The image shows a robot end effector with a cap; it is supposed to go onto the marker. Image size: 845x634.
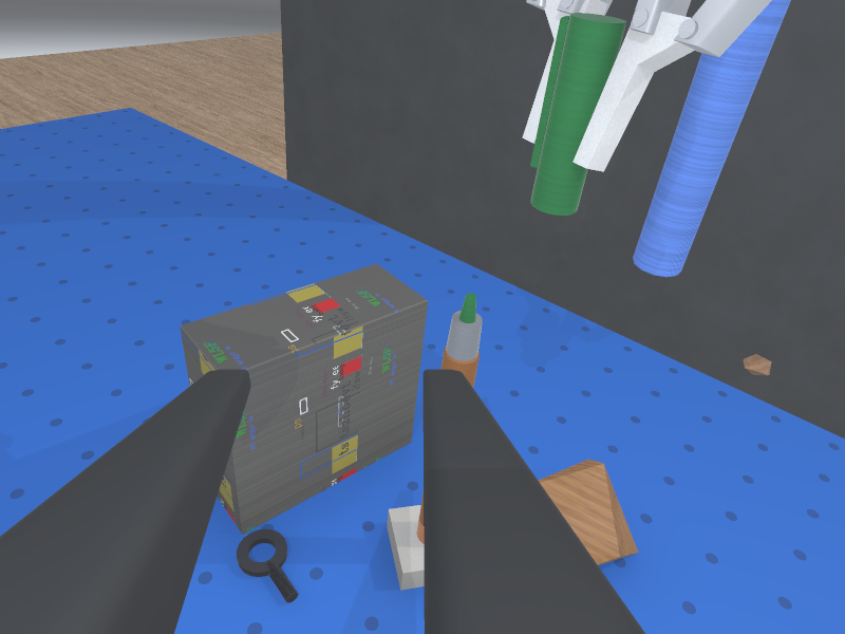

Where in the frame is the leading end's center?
(553, 205)

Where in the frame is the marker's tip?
(471, 295)

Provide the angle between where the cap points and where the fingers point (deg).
15

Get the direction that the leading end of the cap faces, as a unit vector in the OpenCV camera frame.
[-0.09, 0.82, 0.57]

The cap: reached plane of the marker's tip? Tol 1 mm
no

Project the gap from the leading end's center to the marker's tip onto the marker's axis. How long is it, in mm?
27.4 mm

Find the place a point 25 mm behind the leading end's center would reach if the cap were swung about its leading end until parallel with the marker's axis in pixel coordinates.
(571, 132)

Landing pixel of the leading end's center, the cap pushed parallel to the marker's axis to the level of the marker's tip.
(537, 275)

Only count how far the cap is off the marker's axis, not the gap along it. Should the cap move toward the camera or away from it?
toward

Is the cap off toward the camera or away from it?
away

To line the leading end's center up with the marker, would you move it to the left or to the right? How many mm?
21.2 mm left

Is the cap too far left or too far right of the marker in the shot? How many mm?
Right, 21.2 mm

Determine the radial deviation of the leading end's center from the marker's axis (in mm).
31.3
